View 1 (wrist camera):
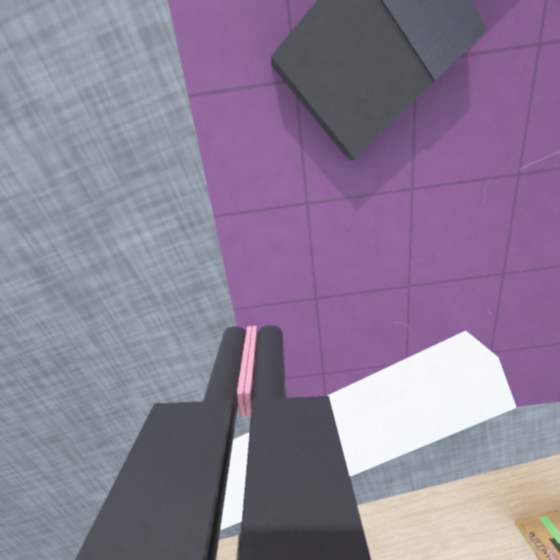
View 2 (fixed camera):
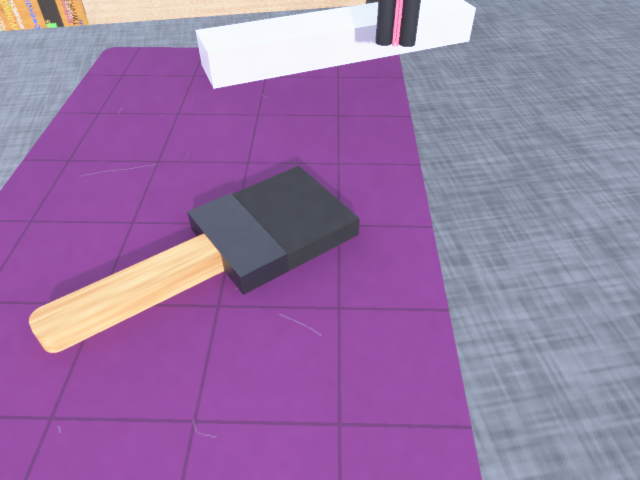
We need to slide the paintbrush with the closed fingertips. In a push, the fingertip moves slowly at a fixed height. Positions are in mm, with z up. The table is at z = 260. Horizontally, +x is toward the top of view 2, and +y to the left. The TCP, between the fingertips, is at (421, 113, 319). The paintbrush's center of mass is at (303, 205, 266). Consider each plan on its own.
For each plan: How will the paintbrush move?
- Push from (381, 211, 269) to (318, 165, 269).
It slides, and turns clockwise by about 30° (seen from above).
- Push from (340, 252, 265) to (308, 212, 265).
It slides along with almost no turn.
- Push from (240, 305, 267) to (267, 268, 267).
It slides along with almost no turn.
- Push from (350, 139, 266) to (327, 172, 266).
It slides along with almost no turn.
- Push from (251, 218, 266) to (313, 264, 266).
It slides, and turns clockwise by about 40° (seen from above).
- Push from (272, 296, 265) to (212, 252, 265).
It slides, and turns counterclockwise by about 30° (seen from above).
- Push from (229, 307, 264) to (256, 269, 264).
It slides along with almost no turn.
